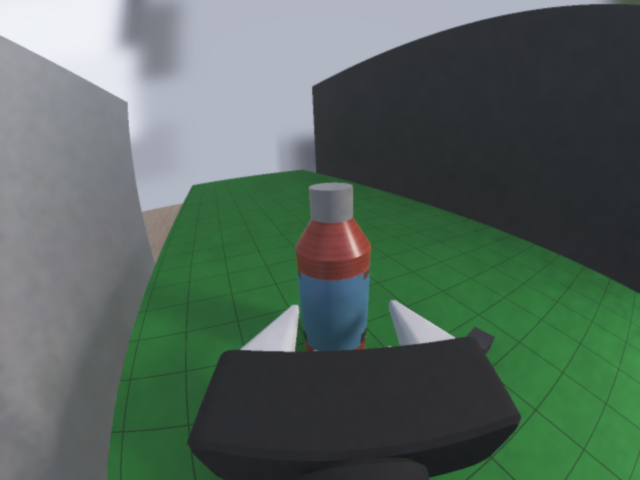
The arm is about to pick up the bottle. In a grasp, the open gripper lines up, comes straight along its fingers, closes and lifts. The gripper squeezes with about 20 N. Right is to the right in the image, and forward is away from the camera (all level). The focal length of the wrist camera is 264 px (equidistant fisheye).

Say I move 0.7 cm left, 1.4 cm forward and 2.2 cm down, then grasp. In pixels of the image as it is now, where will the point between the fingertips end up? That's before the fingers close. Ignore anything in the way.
(333, 319)

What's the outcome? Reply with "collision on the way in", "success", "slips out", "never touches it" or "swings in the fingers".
success

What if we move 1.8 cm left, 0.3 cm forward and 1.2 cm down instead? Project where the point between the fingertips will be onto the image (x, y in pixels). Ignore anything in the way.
(319, 319)

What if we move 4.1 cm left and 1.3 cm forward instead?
(286, 298)

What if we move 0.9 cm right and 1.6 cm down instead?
(357, 324)

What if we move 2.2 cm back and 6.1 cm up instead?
(347, 234)

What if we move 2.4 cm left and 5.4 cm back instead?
(305, 370)

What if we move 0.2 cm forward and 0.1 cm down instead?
(344, 306)

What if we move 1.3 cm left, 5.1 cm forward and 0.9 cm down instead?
(325, 280)

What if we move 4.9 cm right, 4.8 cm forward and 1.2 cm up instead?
(397, 257)
